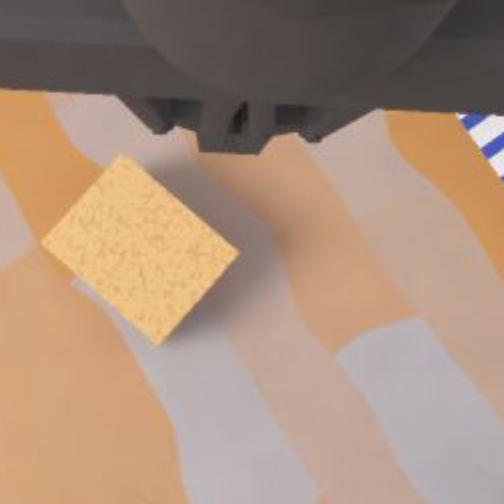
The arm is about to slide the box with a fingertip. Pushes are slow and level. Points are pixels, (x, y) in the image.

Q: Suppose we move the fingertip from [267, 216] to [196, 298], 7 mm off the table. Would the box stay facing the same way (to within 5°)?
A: No
